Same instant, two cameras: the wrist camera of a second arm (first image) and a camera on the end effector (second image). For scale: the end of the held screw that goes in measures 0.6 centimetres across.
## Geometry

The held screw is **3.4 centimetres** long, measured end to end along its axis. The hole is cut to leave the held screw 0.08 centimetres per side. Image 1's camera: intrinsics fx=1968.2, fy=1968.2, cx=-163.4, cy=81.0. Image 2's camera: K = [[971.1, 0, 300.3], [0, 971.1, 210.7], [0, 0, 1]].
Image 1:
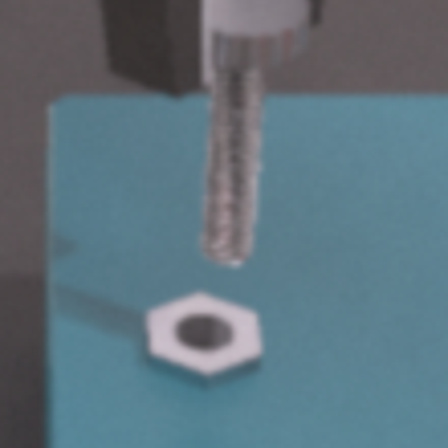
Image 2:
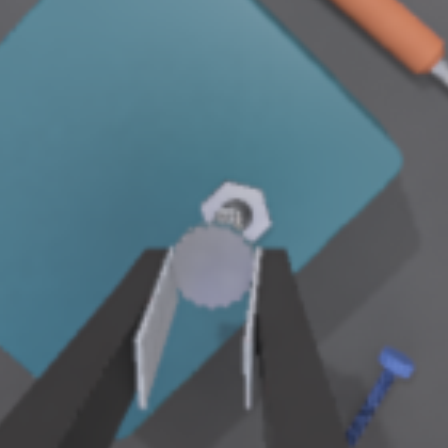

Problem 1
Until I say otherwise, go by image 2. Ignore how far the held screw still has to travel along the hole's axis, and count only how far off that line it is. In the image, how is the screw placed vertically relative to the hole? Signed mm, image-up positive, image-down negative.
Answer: +2 mm

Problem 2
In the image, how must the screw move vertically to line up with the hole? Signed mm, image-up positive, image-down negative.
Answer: -2 mm
